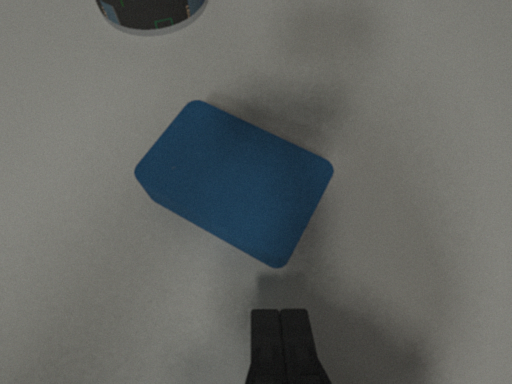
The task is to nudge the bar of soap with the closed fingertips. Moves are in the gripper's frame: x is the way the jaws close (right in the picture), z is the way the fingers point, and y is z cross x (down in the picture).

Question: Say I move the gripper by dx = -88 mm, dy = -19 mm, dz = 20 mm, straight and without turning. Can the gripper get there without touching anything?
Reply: Yes.

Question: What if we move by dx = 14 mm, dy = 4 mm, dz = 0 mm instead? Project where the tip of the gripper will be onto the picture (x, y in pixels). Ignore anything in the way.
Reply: (314, 336)

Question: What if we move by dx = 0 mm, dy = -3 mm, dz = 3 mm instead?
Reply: (278, 317)
